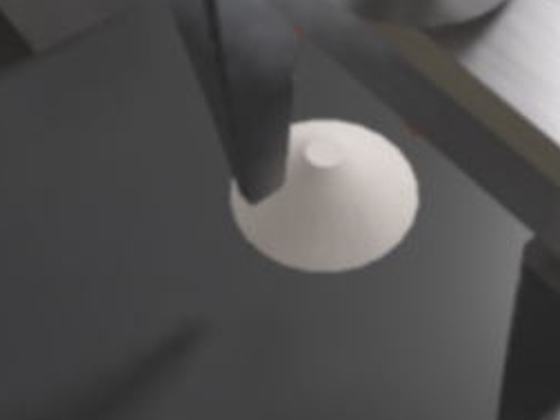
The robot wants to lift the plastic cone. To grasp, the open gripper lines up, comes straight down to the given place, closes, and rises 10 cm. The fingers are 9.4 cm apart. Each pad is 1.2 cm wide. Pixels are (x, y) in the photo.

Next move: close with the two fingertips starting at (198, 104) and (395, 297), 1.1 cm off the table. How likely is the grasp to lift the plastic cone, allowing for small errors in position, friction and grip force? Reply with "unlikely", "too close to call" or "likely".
unlikely
